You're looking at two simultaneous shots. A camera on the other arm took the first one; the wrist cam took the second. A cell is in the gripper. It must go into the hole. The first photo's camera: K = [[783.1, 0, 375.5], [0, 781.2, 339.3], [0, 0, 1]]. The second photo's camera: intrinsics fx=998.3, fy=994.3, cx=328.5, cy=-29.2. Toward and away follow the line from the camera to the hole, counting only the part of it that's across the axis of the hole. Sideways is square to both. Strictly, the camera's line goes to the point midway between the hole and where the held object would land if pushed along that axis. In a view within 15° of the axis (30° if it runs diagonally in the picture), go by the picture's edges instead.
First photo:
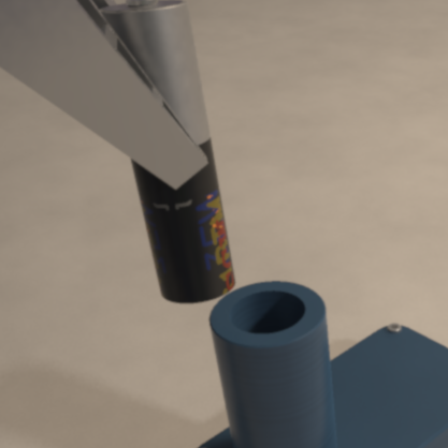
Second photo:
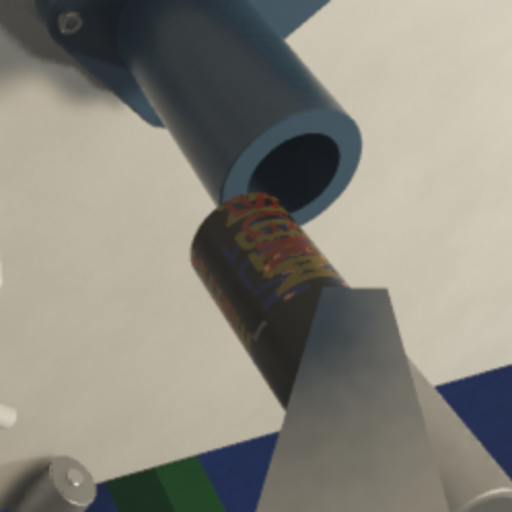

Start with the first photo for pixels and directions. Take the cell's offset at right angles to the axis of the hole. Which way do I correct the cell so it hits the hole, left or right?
right
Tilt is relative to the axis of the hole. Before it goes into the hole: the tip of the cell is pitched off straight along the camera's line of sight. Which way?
Toward the lens
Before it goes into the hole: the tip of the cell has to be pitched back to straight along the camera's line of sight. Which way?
Away from the lens
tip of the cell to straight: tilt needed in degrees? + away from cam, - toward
+8°
